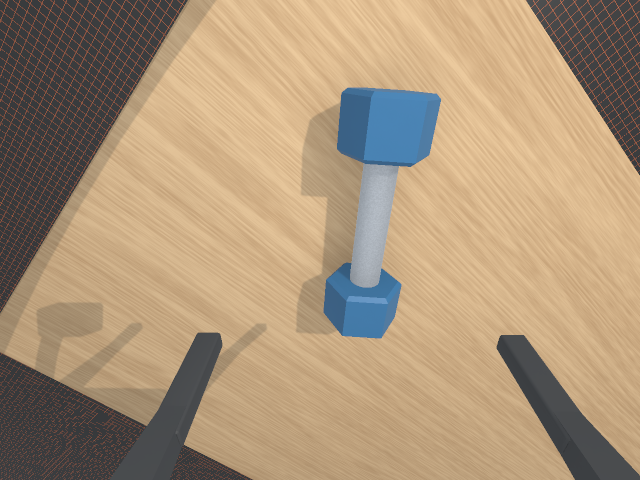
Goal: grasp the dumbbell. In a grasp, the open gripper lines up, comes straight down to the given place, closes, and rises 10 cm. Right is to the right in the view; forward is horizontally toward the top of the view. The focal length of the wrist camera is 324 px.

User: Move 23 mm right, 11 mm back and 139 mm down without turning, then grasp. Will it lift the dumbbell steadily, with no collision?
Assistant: Yes.

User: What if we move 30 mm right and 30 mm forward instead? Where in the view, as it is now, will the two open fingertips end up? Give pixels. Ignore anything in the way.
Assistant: (297, 274) and (613, 274)

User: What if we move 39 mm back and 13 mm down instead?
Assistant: (241, 382) and (462, 384)

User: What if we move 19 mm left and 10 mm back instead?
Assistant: (178, 356) and (441, 359)

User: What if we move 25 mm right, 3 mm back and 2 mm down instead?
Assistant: (289, 341) and (561, 343)

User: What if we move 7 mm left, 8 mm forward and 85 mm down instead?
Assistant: (251, 224) and (423, 224)

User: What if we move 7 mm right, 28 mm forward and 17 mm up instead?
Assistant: (215, 309) and (576, 311)

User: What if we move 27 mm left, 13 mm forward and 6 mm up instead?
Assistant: (135, 320) and (434, 322)

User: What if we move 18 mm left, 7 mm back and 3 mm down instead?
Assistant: (182, 346) and (443, 349)
